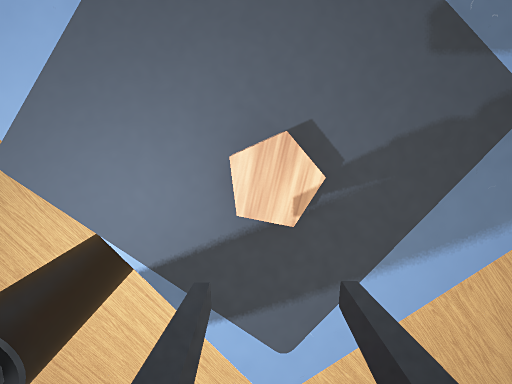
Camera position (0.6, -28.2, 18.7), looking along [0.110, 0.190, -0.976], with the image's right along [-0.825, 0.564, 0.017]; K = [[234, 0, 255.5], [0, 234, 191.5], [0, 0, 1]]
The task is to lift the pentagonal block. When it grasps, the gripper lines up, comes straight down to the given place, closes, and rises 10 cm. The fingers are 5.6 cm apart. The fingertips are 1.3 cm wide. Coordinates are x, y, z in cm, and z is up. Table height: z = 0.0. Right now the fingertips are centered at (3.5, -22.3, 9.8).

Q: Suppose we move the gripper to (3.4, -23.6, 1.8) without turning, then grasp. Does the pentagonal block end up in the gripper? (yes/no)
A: no

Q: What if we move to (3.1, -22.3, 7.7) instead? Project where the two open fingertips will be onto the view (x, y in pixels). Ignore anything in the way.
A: (222, 265) and (330, 264)

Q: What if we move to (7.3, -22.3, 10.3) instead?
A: (137, 348) and (267, 346)

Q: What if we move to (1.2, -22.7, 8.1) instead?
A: (248, 243) and (361, 242)

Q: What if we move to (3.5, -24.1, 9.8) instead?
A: (185, 264) and (318, 262)

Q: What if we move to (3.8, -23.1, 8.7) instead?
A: (199, 271) and (317, 270)

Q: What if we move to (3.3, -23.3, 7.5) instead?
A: (208, 252) and (316, 251)
